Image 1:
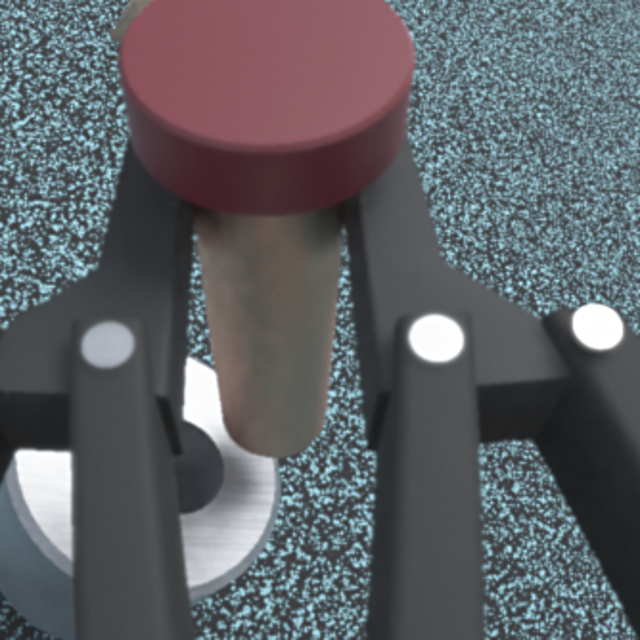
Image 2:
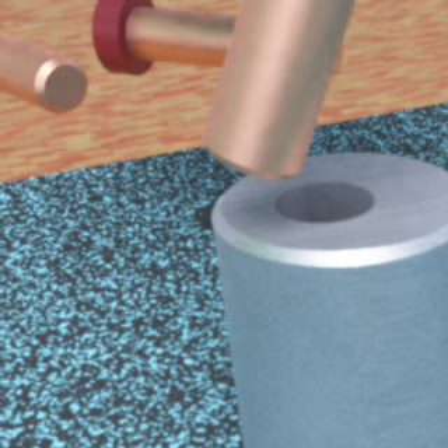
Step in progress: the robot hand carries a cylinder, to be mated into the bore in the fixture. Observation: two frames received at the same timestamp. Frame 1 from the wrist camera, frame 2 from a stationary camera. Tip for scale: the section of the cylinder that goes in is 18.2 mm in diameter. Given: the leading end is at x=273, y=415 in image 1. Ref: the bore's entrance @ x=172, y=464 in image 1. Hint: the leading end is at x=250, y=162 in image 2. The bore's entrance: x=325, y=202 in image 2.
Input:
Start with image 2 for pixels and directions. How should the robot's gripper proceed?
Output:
Swing the cylinder's top 22 deg left and 4 deg towards the camera, pivoting on its leading end. Shift the cylinder 0.0129 m right and 0.0091 m away from the camera. Then slide it straight in.
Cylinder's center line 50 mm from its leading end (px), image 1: x=269, y=239
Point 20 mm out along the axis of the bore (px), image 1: x=206, y=421
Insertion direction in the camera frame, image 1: [-0.39, 0.67, 0.63]
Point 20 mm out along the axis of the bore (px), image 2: x=316, y=104
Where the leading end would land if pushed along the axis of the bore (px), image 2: x=258, y=227
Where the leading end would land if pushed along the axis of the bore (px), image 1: x=248, y=442
